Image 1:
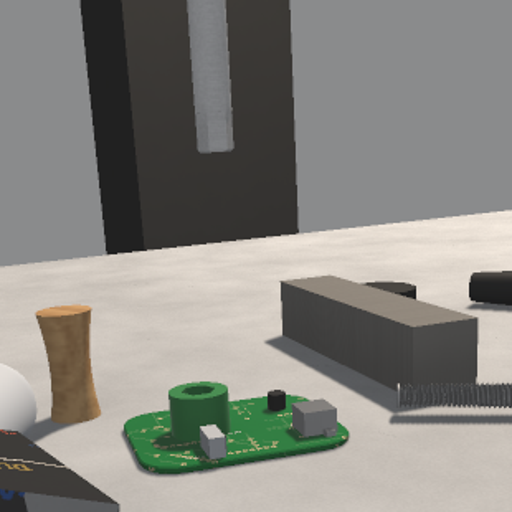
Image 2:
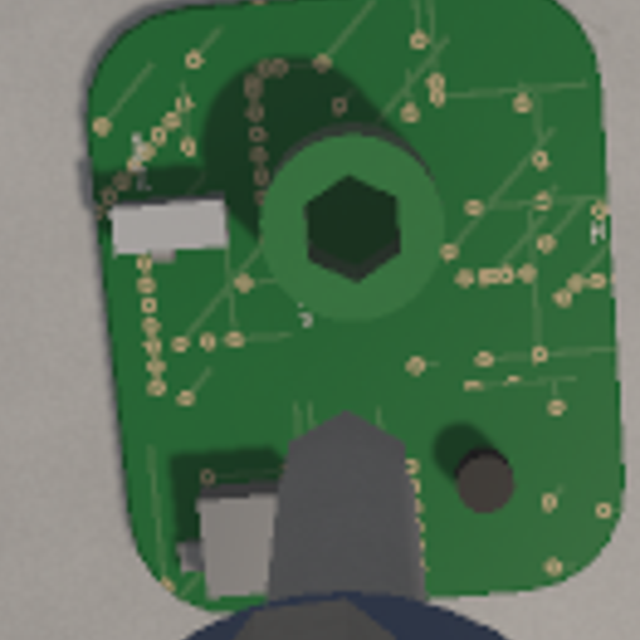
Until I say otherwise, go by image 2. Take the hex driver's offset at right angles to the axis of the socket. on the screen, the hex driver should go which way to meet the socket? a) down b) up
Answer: b

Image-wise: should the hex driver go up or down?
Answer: Up

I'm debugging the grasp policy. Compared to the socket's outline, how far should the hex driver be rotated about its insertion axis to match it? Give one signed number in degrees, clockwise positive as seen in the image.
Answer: -5°

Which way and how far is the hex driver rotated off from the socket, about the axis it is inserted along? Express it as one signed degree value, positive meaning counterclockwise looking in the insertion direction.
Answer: -5°
